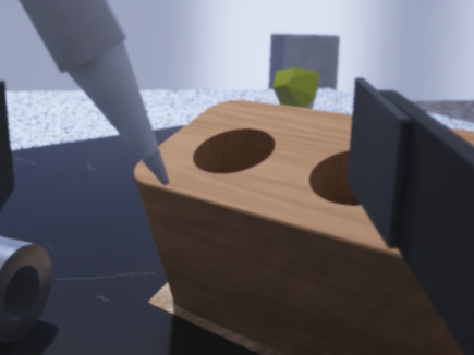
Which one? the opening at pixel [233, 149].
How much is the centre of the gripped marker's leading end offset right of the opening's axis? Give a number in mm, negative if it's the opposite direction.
-16.5
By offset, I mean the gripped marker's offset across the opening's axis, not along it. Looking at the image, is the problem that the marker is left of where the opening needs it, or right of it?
It's left of it.
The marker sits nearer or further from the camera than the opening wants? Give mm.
Nearer, 26.4 mm.
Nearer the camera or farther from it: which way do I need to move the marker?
Farther from it.
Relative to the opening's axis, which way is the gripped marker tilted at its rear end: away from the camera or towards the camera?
away
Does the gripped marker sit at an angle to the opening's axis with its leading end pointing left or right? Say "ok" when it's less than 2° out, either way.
right
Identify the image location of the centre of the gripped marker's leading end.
(166, 183)
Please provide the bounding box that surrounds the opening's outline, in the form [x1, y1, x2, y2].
[192, 128, 275, 173]
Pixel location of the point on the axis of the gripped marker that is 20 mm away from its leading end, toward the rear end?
(119, 99)
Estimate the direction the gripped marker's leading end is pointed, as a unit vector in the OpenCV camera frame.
[0.46, 0.87, 0.19]
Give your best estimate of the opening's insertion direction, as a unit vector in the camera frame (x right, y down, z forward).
[0.22, 0.89, 0.40]
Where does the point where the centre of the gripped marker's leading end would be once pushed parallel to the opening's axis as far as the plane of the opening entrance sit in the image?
(179, 228)
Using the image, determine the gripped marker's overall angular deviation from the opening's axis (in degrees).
18
